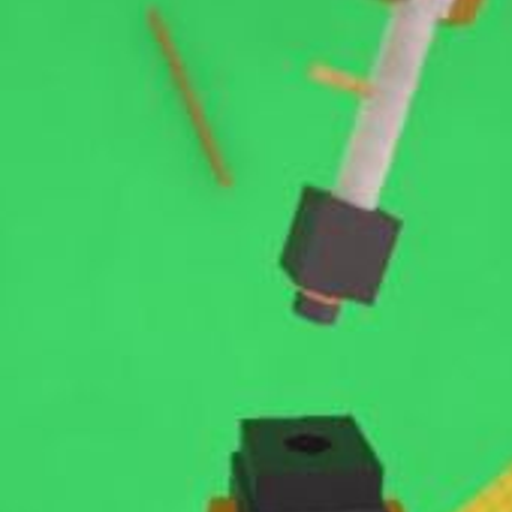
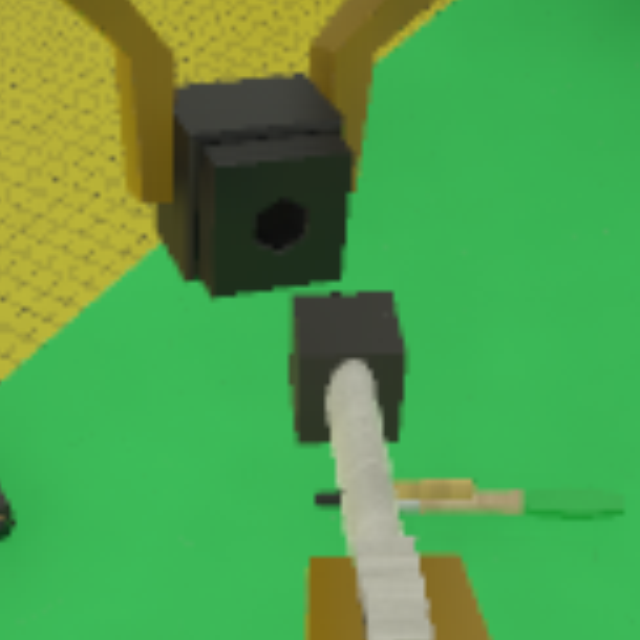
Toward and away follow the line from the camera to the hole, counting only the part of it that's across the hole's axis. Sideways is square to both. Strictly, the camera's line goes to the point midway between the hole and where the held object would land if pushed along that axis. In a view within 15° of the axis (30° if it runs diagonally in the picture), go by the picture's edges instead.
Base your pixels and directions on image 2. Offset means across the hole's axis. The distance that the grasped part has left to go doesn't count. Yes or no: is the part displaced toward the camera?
No

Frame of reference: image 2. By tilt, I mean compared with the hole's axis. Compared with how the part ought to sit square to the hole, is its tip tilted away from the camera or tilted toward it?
Away from the camera

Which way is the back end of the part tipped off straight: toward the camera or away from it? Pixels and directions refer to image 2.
The back end is tipped toward the camera.

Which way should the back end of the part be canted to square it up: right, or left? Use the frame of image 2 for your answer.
It should be canted right.

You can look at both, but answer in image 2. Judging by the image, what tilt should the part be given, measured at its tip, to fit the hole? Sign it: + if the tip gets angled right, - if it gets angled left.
-13°
